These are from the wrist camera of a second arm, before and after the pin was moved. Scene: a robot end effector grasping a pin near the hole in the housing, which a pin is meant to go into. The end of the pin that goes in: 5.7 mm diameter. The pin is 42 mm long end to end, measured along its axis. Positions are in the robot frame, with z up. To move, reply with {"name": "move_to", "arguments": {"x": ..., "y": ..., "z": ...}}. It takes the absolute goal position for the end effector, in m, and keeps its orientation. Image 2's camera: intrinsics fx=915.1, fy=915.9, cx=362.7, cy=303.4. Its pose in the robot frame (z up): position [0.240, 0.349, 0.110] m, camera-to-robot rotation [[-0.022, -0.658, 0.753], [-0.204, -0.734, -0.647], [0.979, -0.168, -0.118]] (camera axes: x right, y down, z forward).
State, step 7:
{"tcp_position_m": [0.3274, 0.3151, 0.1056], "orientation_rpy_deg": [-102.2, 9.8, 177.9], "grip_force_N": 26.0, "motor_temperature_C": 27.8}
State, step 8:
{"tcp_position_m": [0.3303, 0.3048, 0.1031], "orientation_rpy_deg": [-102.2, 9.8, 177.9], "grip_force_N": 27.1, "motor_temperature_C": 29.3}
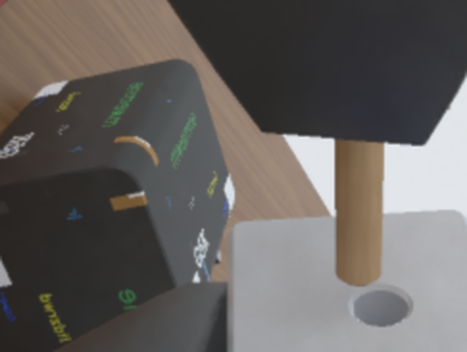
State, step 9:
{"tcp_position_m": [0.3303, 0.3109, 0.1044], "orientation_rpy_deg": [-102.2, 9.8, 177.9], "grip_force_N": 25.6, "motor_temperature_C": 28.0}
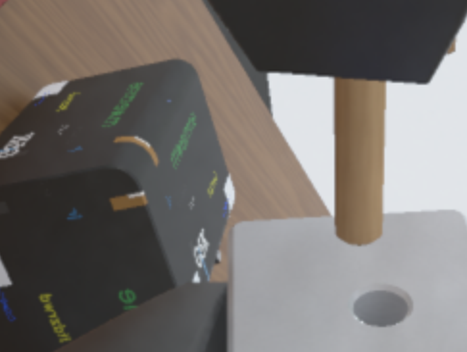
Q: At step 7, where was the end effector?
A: [0.3274, 0.3151, 0.1056]
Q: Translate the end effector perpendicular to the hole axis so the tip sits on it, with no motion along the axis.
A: {"name": "move_to", "arguments": {"x": 0.3297, "y": 0.3103, "z": 0.1072}}
